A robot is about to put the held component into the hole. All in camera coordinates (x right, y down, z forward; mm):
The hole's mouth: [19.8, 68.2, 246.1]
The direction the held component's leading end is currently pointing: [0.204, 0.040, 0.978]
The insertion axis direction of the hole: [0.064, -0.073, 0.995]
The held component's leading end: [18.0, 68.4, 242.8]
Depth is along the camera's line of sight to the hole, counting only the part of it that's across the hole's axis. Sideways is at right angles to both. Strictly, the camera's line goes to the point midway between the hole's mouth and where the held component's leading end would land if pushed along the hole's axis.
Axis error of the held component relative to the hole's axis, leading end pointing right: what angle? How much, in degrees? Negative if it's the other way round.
8
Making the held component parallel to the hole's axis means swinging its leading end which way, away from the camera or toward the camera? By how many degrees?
toward, 7 degrees
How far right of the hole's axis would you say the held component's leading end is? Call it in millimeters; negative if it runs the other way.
-1.6
